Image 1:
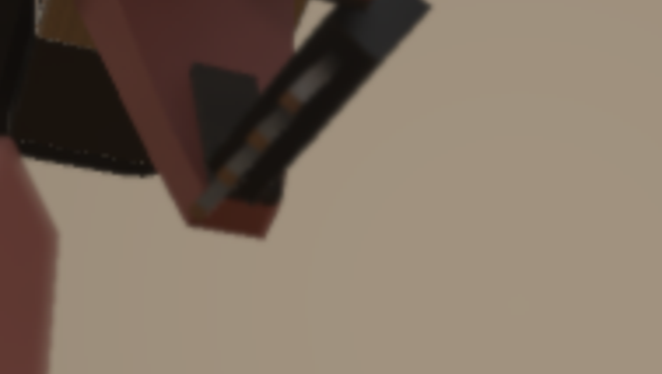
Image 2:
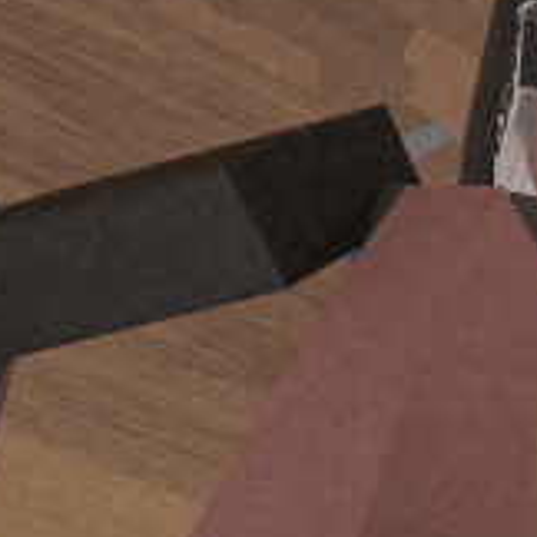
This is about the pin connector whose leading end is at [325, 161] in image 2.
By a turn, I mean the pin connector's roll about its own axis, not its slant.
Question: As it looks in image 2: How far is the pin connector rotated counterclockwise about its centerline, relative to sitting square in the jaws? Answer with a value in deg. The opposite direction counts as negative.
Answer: +13.5
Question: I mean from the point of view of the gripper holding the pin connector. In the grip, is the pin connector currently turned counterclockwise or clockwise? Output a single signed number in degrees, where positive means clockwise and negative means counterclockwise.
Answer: -13.5
